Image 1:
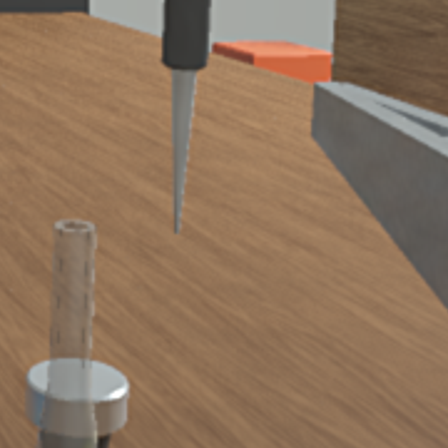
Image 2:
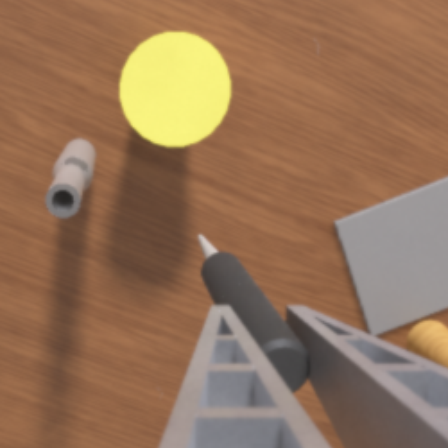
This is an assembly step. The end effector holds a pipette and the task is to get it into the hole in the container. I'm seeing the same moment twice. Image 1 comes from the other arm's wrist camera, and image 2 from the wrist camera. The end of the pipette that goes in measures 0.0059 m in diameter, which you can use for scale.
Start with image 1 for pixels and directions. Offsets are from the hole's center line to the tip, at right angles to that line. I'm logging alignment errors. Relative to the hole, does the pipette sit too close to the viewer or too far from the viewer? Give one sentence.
It sits too close to the viewer.
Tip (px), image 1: (176, 233)
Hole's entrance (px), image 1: (74, 225)
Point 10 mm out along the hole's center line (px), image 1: (76, 188)
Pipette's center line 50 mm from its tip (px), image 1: (186, 15)
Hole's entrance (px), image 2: (62, 200)
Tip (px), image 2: (199, 236)
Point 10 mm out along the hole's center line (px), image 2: (60, 206)
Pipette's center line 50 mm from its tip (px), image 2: (229, 284)
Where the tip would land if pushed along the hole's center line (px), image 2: (195, 229)
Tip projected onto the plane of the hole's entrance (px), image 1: (174, 277)
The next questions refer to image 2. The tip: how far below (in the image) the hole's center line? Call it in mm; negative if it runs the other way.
10
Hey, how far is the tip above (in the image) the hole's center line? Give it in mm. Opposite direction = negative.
-10
